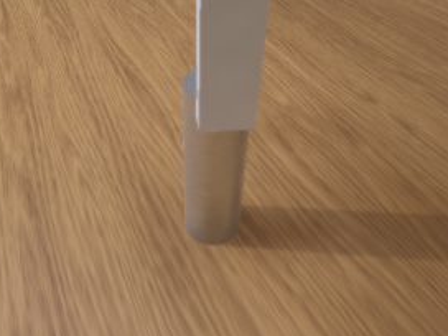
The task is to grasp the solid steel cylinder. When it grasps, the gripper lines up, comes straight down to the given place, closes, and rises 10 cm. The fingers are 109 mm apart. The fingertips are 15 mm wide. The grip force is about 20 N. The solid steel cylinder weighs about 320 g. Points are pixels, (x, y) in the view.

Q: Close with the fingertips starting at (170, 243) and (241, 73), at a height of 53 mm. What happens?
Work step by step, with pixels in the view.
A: Way in: clear.
The fingers overlap it by 24 mm from their tips.
Width at the pads: 25 mm
Once gripped, the pads press on it head-on.
Weight: about 320 g
Center of mass: (214, 163), 0 mm horizontally from the middle of where it's gripped
The pads can hold that.
Answer: It's held firmly, and lifts cleanly.
